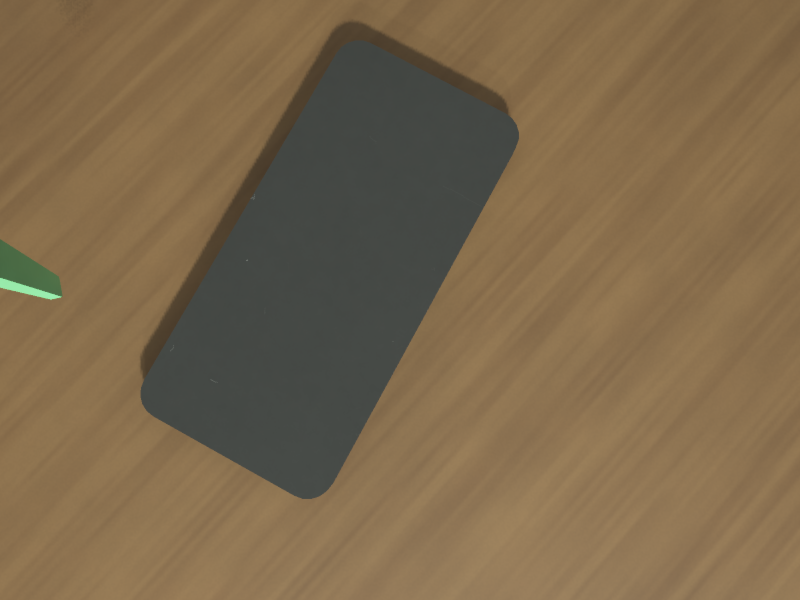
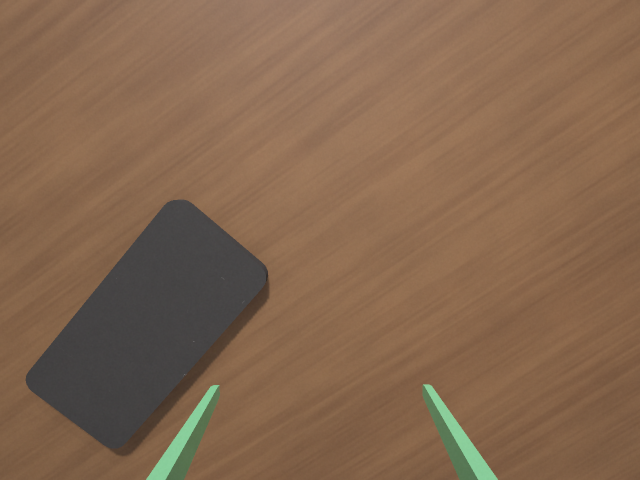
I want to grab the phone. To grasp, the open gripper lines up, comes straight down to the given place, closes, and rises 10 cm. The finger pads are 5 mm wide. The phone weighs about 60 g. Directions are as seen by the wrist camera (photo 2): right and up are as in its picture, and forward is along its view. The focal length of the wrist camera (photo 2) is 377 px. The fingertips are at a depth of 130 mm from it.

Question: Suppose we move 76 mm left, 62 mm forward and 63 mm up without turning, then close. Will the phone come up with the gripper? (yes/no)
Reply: no
